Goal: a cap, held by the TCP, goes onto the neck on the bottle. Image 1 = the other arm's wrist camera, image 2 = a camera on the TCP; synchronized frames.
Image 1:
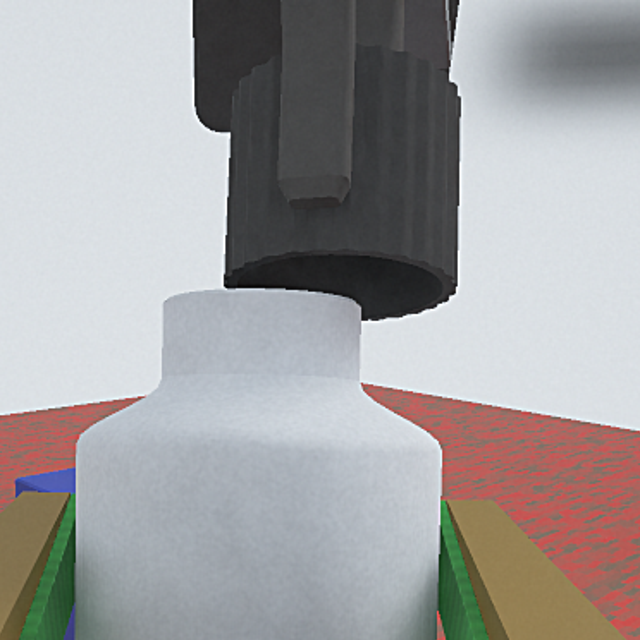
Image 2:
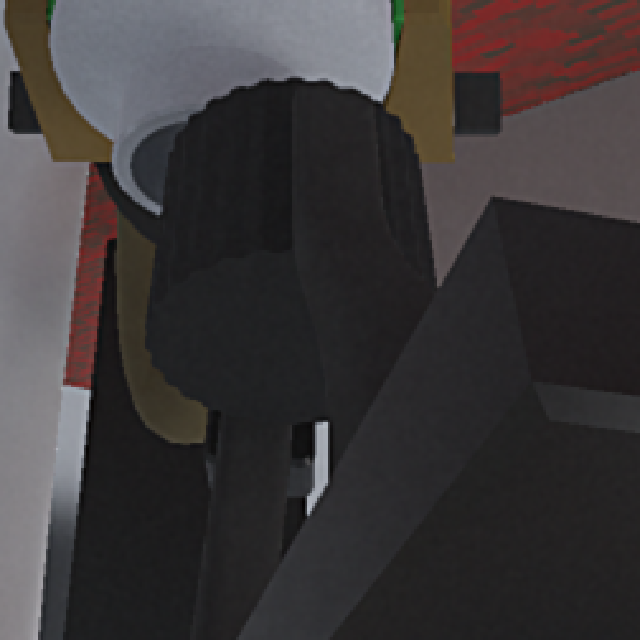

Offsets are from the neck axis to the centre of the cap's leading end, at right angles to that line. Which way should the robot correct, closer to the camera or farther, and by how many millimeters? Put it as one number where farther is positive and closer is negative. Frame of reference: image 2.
+4 mm
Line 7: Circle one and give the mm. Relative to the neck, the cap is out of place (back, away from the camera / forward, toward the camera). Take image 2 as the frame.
Forward, toward the camera, 4 mm
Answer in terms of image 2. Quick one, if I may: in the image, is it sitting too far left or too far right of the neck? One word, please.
right
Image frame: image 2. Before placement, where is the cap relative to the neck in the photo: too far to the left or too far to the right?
It's too far to the right.
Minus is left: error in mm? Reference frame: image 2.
10 mm
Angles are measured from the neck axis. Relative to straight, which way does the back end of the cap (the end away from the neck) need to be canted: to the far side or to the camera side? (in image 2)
Far side
